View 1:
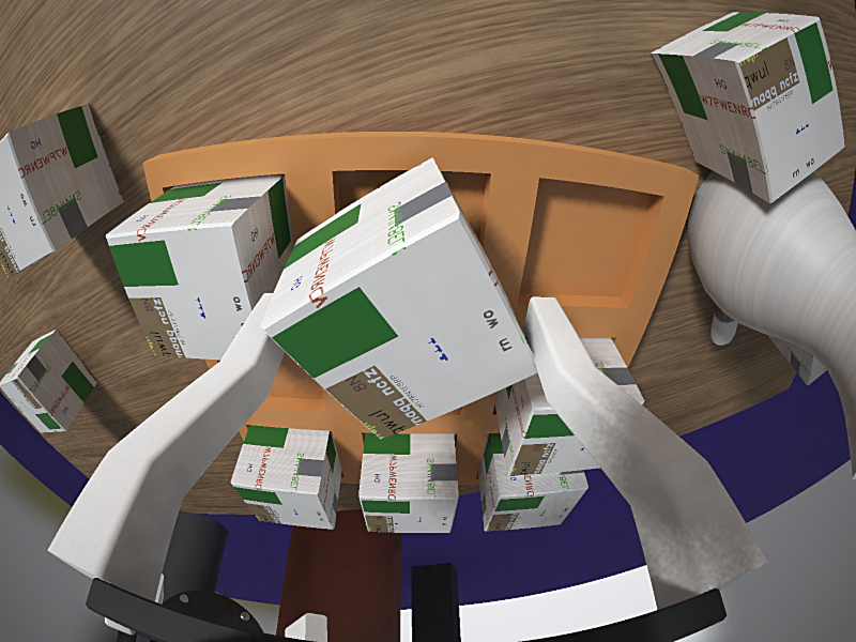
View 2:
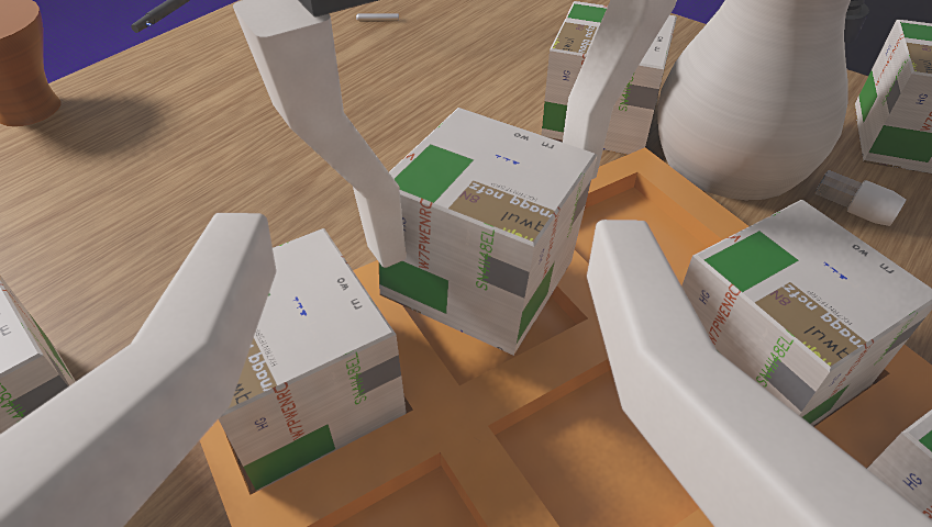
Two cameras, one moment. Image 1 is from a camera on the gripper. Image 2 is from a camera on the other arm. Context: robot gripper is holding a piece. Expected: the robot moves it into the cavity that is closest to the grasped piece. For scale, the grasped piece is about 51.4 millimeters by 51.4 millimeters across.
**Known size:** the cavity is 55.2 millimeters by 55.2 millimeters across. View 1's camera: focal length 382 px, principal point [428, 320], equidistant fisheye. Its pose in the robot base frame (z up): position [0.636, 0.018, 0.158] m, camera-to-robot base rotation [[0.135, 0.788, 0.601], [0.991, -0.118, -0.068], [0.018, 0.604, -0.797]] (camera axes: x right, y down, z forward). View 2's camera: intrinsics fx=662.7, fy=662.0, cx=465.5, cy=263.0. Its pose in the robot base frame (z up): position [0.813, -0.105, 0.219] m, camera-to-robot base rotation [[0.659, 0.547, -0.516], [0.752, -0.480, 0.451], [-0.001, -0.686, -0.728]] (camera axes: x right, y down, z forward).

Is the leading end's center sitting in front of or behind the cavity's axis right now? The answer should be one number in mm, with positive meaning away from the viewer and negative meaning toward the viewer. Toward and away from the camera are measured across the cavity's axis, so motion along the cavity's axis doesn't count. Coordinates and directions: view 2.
-1.3
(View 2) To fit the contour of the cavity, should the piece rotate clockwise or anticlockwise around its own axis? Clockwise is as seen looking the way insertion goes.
Clockwise
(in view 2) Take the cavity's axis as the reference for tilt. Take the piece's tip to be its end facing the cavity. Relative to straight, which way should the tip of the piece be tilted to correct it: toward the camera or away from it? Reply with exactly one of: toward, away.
away
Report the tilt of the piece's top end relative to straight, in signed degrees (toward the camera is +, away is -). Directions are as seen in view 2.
-2.7°
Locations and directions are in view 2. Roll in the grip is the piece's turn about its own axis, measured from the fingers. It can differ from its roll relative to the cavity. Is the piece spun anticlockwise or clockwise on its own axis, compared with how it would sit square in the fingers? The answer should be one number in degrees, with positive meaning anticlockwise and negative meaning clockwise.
30.6
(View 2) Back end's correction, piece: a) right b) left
b
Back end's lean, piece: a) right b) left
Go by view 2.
a
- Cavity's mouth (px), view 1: [410, 241]
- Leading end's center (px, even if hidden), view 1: [402, 257]
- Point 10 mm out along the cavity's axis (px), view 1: [409, 253]
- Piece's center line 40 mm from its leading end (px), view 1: [408, 329]
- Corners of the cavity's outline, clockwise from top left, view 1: [332, 171], [491, 173], [476, 303], [343, 301]
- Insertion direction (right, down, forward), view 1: [-0.02, -0.60, 0.80]
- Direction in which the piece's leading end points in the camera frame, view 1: [-0.10, -0.60, 0.79]
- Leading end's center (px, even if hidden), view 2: [479, 279]
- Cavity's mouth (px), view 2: [484, 299]
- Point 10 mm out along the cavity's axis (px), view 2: [484, 282]
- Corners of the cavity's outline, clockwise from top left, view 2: [385, 281], [504, 229], [588, 318], [459, 385]
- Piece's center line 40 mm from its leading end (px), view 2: [488, 191]
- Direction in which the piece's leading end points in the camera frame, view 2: [-0.06, 0.72, 0.70]
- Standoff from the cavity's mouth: 12.9 mm
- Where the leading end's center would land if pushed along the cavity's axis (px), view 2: [478, 302]
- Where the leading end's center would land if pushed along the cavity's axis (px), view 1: [403, 241]
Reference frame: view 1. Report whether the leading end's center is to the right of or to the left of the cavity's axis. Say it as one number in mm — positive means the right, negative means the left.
-2.5
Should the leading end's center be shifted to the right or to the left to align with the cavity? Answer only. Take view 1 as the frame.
Right
